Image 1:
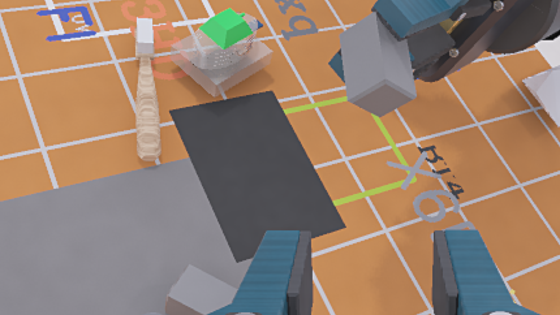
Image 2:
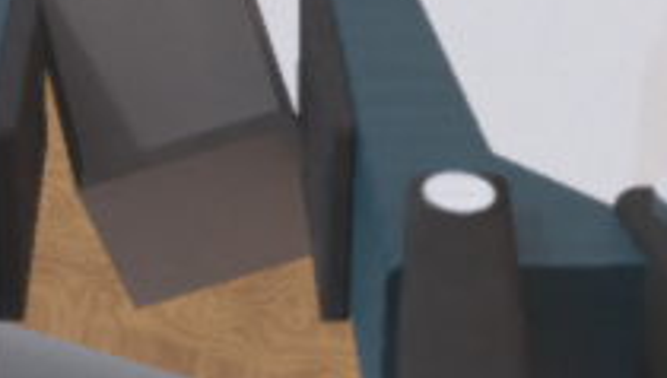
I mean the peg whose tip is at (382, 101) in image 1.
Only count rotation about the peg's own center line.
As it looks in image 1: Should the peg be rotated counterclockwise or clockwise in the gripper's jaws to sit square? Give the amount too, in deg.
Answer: Counterclockwise, 15°
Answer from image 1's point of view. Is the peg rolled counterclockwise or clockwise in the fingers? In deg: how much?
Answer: Clockwise, 15°
